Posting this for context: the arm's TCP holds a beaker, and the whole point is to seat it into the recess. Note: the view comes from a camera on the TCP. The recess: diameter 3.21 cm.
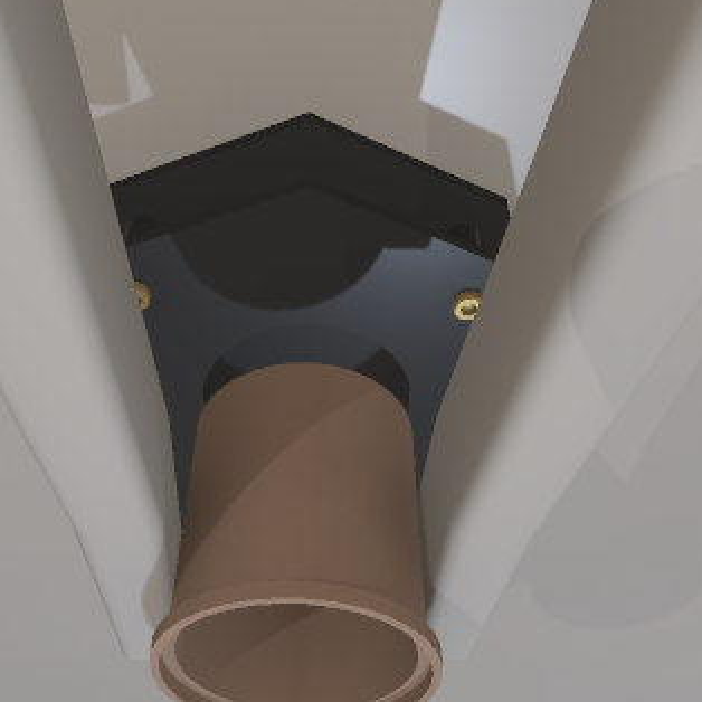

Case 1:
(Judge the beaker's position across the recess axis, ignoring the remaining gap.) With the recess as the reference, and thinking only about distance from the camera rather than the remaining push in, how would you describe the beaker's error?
Closer to the camera than the target

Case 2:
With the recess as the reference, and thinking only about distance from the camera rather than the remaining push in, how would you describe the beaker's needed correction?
Further from the camera

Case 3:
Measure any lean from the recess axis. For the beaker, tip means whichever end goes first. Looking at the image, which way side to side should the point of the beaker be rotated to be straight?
Left

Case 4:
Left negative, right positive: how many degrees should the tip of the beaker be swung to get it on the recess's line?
-2°
